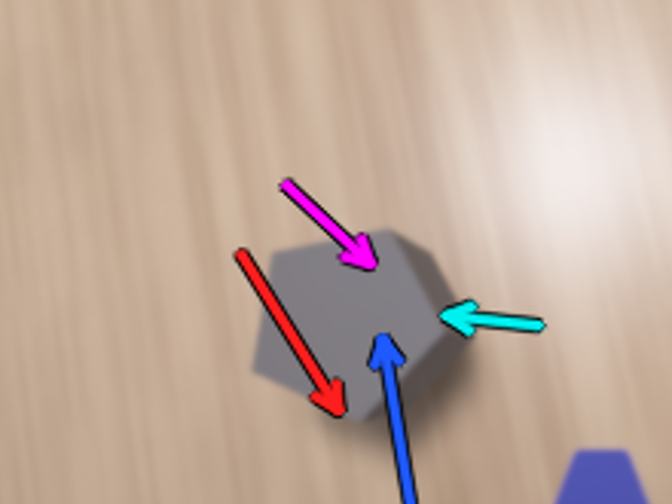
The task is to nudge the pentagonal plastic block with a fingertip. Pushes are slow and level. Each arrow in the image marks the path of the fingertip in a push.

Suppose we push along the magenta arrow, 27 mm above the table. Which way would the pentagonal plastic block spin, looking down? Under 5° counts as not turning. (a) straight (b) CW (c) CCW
b
